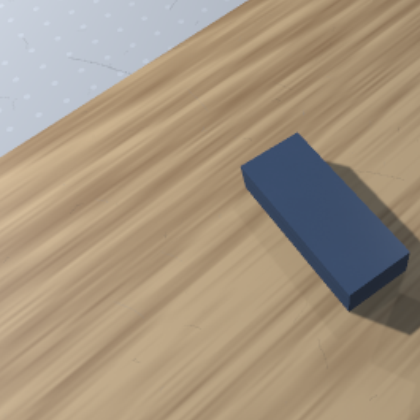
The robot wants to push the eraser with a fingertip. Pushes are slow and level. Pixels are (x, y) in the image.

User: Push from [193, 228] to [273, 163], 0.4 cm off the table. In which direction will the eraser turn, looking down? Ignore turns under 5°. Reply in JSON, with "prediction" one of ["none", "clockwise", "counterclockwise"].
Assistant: {"prediction": "clockwise"}
